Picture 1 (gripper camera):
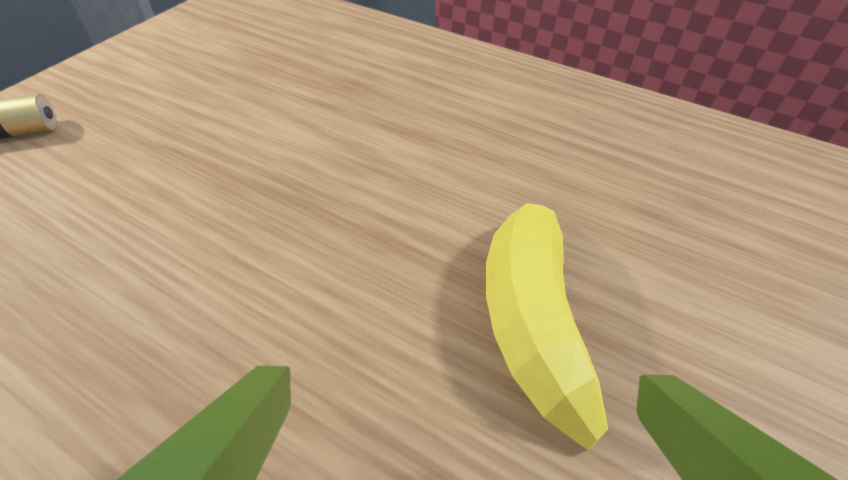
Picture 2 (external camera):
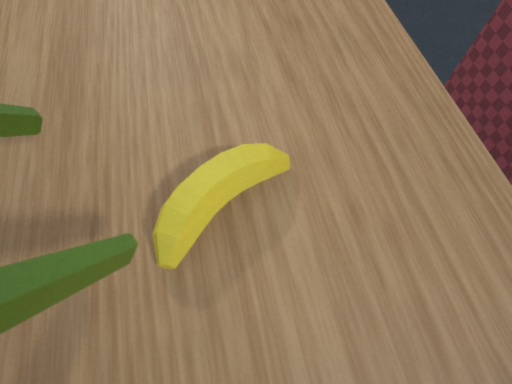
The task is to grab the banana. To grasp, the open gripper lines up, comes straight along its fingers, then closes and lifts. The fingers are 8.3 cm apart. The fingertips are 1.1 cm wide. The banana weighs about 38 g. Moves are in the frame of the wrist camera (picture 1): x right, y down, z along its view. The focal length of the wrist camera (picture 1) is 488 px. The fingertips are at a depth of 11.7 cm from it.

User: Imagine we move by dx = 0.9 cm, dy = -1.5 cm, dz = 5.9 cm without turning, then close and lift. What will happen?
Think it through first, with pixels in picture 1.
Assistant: Open fingertips: (361, 293) and (592, 299)
Their height above the table: 1.2 cm
Way in: clear.
The fingers overlap it by 2.5 cm from their tips.
Width at the pads: 2.9 cm
Once gripped, the pads press on it about 5° from head-on.
Weight: about 38 g
Center of mass: (535, 298)
The pads can hold that.
Answer: It's held firmly, and lifts cleanly.

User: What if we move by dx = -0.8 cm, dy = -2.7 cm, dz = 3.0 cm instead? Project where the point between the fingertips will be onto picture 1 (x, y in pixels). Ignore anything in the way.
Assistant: (428, 270)
